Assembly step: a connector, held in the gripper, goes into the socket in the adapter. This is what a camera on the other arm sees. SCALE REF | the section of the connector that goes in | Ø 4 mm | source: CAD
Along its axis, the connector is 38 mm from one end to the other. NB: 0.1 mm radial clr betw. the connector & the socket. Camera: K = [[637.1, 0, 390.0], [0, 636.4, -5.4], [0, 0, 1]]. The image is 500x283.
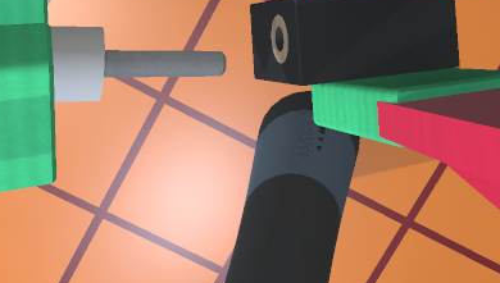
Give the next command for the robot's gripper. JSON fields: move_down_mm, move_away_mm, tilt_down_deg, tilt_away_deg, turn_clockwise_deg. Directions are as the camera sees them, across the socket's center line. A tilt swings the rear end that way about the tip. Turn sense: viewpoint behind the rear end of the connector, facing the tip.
{"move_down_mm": -3.2, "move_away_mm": 0.1, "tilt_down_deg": 5, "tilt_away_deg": 1, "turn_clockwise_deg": 0}
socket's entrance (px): [279, 39]
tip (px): [224, 63]
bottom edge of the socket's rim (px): [280, 51]
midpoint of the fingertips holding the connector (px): [49, 55]
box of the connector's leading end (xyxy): [221, 54, 226, 72]
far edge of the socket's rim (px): [275, 39]
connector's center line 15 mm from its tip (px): [122, 63]
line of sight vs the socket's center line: 71 degrees
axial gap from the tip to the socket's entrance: 9.5 mm
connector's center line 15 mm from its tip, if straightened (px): [122, 73]
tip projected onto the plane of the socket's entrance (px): [281, 58]
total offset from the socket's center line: 3.2 mm
